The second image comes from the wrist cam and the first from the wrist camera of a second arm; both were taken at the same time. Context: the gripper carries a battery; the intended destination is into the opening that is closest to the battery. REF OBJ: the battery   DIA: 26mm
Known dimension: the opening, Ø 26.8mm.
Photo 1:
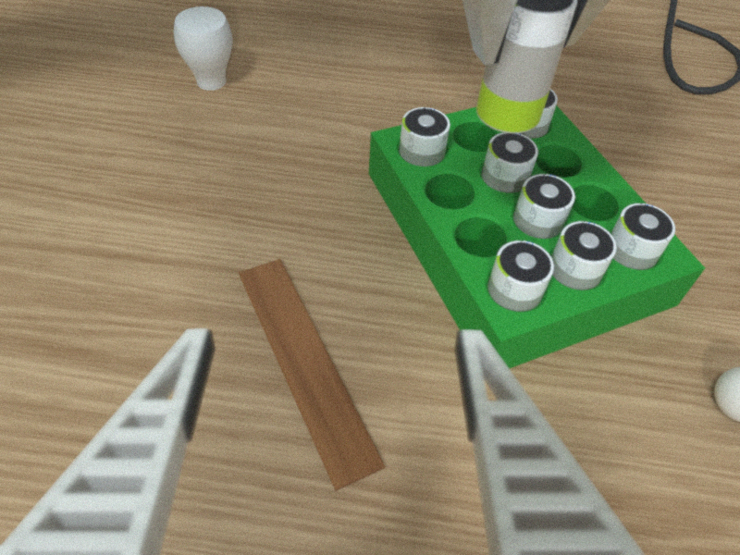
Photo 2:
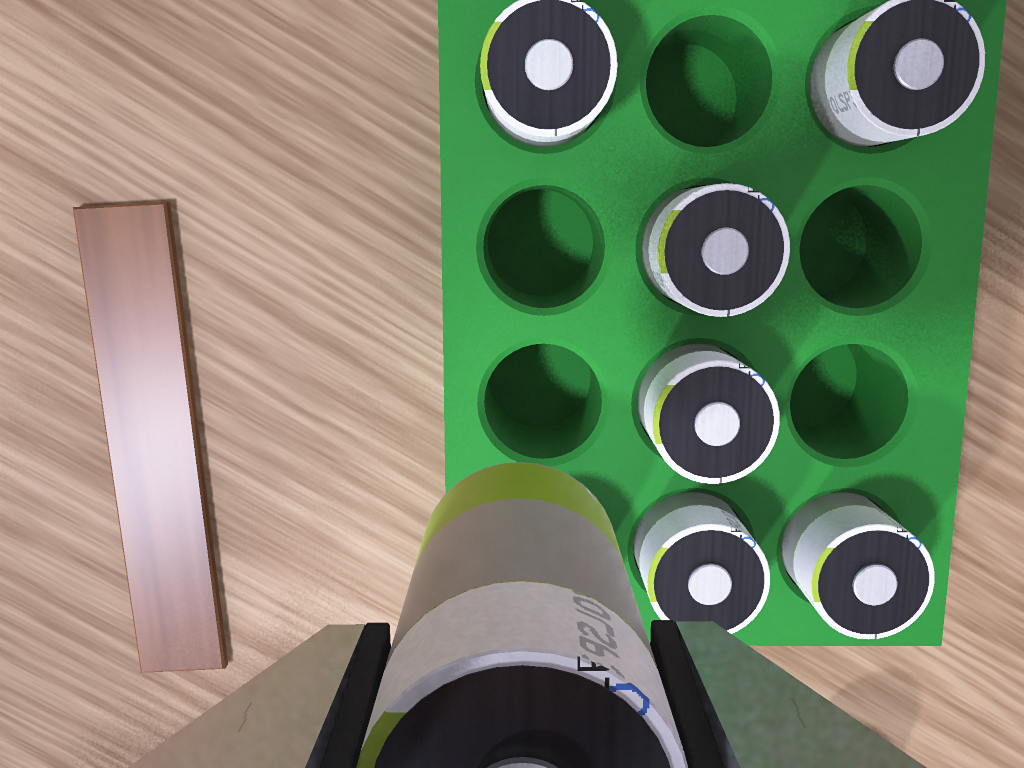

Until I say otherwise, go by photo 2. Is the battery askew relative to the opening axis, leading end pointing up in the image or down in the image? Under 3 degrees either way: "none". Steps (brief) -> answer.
Leading end at (519, 555)
30 mm back along its center line: (520, 671)
If it were straight, that would be at (520, 673)
The difference has a component of 1.3 px up in the image
At about 9.28 px/mm, that's 1.3 / 9.28 = 0.1 mm
Its rear end leans asin(0.1 / 30) = 0° that way
Final answer: none
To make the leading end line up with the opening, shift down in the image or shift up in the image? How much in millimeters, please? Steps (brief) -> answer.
Leading end at (519, 555), opening at (543, 403)
Gap along the axis ≈ 80.3 mm
Pushed straight in, it lands at (517, 416)
Its miss has a component of 13.5 px down in the image
Scale that way ≈ 4.32 px/mm
Offset = 13.5 / 4.32 = 3.1 mm
Final answer: 3.1 mm up
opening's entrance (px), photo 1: (481, 234)
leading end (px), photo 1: (508, 112)
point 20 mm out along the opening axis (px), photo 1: (488, 207)
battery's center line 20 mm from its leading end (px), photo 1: (519, 69)
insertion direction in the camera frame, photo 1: [-0.05, 0.61, 0.79]
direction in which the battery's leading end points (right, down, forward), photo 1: [-0.05, 0.61, 0.79]
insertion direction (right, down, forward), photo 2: [0.00, -0.19, 0.98]
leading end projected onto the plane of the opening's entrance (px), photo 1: (474, 242)
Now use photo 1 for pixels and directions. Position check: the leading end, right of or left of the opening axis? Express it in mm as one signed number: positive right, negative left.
-2.4
